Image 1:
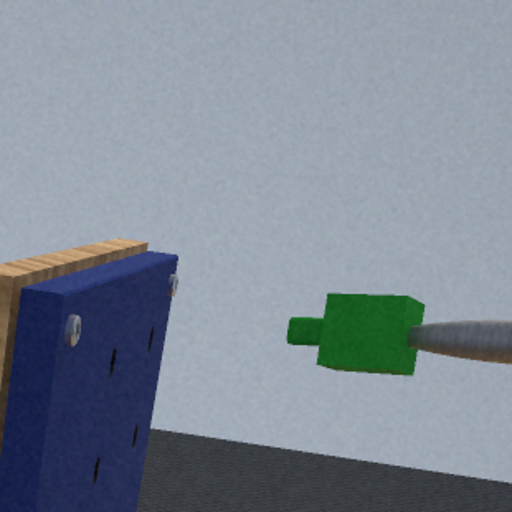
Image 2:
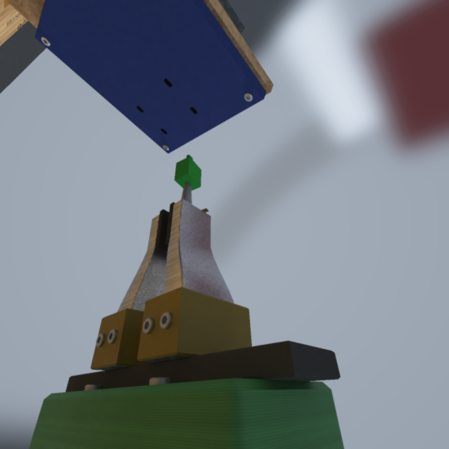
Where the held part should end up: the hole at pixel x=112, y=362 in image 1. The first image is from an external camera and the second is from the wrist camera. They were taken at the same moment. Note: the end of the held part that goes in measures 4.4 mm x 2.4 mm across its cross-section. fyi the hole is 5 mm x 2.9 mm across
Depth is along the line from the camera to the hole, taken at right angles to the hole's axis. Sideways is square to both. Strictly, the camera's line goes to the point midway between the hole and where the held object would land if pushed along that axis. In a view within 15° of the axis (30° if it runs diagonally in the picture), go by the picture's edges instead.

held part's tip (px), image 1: (290, 330)
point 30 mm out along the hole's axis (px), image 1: (289, 392)
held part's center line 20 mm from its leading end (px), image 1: (414, 336)
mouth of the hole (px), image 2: (193, 110)
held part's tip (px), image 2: (189, 157)
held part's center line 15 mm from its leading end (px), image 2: (188, 177)
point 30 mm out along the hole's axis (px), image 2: (173, 147)
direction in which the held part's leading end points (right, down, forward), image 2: [-0.03, -0.83, 0.56]
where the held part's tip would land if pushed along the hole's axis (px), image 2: (207, 122)
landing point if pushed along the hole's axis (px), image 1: (120, 304)
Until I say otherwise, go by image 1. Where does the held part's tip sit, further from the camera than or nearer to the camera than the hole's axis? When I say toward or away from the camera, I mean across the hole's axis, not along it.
nearer
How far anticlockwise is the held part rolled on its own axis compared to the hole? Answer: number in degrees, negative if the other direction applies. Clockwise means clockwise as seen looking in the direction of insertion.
-12
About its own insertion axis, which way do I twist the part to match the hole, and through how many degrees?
Counterclockwise, through 12 degrees.
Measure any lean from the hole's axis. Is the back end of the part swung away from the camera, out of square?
No
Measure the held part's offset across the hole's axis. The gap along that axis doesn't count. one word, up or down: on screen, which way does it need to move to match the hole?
down
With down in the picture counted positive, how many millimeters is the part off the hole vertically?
-9.8 mm
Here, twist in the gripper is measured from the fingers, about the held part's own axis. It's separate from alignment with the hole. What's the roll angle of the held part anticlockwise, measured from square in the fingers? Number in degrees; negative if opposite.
-12
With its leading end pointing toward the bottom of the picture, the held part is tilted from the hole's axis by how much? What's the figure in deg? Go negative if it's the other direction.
+5
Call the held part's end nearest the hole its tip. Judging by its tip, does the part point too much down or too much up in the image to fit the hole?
down
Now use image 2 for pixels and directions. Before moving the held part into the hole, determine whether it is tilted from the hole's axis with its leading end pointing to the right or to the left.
left
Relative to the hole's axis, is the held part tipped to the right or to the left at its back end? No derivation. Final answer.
right
